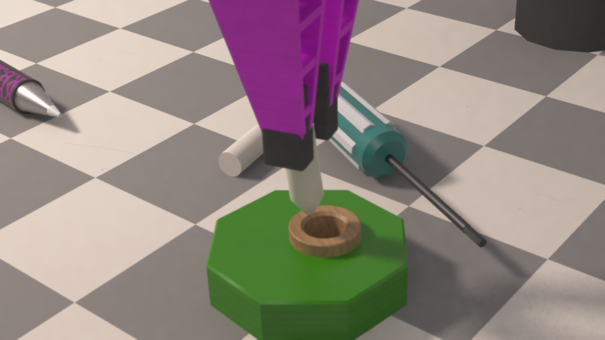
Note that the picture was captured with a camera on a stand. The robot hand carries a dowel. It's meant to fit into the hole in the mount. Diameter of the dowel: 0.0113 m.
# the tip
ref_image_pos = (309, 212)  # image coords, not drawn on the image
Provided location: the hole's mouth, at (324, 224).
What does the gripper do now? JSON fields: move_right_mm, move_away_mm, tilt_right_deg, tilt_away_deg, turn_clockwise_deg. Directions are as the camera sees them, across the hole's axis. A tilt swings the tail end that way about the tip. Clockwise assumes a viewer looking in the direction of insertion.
{"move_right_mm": 5.0, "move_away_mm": -0.5, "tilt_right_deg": 6, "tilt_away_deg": 1, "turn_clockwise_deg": 0}
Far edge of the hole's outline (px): (324, 212)
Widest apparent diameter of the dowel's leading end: 10 px
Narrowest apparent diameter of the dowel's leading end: 6 px
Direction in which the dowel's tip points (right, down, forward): [0.14, 0.84, 0.52]
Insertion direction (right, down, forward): [0.03, 0.86, 0.51]
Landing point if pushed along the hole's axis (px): (310, 224)
